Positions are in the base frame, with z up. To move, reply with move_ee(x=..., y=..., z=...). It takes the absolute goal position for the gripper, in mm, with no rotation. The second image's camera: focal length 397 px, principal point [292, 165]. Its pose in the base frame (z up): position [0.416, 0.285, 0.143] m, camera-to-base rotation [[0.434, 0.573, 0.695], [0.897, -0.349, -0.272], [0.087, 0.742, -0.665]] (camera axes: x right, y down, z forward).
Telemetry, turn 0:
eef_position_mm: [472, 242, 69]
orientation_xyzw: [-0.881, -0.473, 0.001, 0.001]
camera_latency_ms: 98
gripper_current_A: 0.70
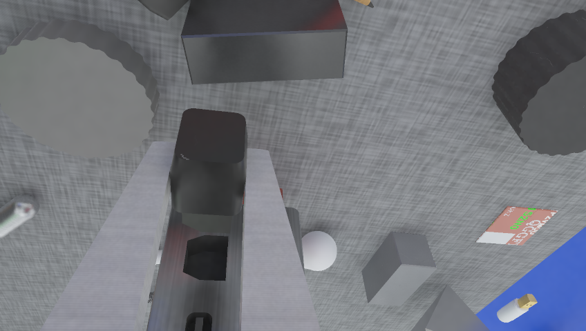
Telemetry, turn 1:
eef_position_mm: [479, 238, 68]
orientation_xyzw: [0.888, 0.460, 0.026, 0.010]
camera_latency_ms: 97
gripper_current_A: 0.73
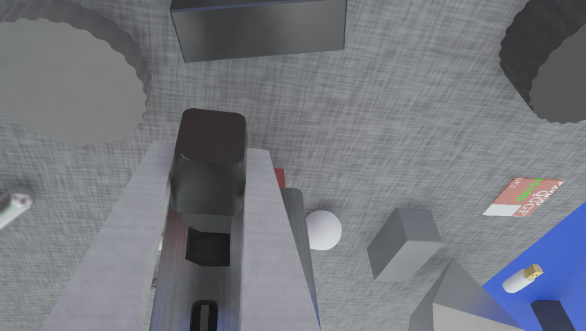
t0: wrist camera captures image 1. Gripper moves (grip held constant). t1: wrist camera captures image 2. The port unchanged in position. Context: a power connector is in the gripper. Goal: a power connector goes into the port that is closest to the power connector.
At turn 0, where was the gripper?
[472, 242, 69]
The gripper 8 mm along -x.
move_ee(x=471, y=238, z=68)
